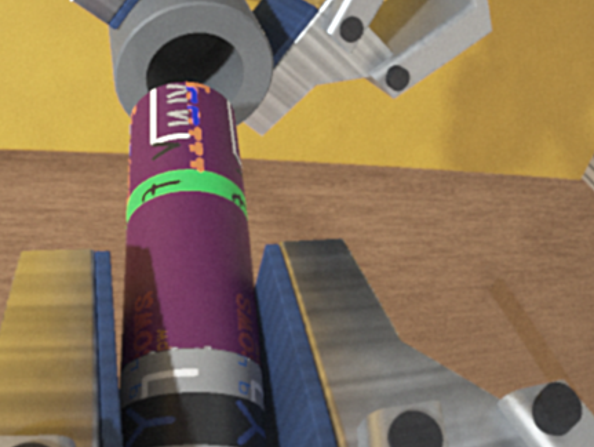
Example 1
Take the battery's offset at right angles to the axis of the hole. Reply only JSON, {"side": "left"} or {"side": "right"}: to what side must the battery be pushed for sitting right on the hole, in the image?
{"side": "right"}

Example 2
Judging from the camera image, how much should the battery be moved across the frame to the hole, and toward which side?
3.4 mm toward the right

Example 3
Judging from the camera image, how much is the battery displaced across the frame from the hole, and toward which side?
3.4 mm toward the left

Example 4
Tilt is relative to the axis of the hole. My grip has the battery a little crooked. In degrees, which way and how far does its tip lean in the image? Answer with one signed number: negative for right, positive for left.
-8°

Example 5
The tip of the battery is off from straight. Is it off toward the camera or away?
toward
